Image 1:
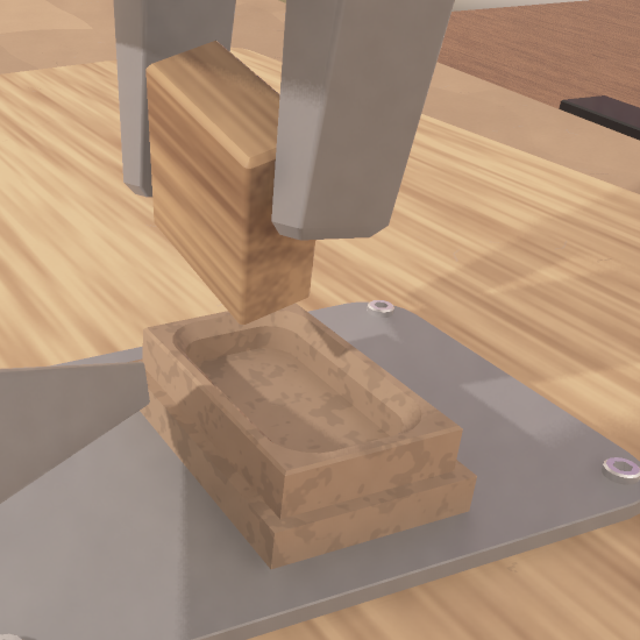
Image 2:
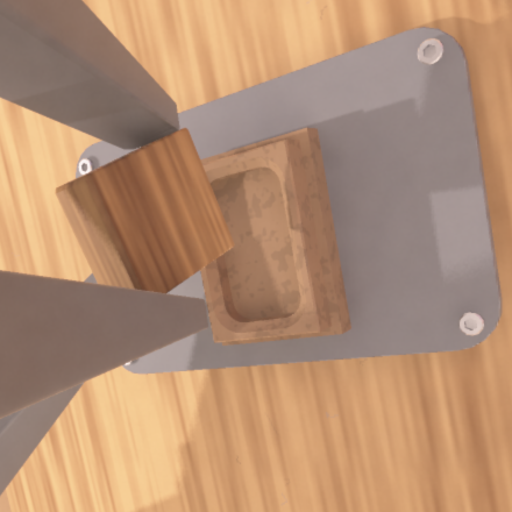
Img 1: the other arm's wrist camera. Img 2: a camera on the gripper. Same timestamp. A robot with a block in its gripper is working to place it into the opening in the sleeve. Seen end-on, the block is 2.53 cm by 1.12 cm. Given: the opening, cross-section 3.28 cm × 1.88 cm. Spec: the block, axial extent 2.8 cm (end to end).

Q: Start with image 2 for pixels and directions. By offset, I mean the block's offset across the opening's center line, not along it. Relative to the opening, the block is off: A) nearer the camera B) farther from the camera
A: B
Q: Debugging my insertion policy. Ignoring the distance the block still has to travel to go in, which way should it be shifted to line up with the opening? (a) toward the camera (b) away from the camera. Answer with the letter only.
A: a
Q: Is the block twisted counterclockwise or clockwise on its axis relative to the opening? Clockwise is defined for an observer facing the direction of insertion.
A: Counterclockwise
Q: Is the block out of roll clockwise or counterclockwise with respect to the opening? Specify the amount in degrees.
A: 3° counterclockwise
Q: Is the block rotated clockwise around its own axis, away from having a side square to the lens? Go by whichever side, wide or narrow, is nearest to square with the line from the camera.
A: Yes
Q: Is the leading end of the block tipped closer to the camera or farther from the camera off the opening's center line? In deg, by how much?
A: 11° closer
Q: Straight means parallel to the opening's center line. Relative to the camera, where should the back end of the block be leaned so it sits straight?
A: Toward the camera
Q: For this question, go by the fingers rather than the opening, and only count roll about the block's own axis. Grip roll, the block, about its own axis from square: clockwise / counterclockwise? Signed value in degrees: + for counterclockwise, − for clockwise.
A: -5
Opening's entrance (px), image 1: [288, 372]
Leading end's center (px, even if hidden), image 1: [227, 260]
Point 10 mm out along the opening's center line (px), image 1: [294, 309]
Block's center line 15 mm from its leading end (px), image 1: [229, 179]
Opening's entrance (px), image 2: [247, 248]
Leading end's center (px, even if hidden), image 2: [194, 192]
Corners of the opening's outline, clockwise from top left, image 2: [196, 183], [272, 162], [300, 317], [224, 326]
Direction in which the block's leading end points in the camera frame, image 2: [0.65, -0.48, 0.59]
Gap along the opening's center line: 12.2 mm
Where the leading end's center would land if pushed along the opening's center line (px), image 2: [223, 190]
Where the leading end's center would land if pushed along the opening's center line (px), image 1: [223, 334]
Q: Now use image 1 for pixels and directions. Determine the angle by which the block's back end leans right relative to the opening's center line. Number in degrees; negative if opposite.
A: -1
